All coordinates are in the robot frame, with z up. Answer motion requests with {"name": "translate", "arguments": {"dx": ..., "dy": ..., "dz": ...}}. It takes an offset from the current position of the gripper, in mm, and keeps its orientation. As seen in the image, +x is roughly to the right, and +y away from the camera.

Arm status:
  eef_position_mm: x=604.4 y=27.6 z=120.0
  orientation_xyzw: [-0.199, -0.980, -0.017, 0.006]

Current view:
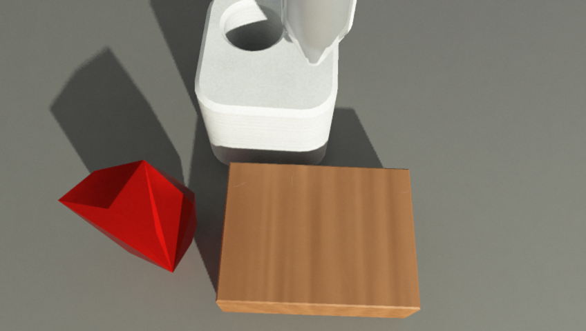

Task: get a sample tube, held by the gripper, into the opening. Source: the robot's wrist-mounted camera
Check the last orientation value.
[-0.199, -0.980, -0.017, 0.006]
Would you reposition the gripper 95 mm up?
{"name": "translate", "arguments": {"dx": 0.0, "dy": 0.0, "dz": 95.0}}
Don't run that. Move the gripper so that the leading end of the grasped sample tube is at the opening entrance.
{"name": "translate", "arguments": {"dx": -22.9, "dy": 22.0, "dz": -9.0}}
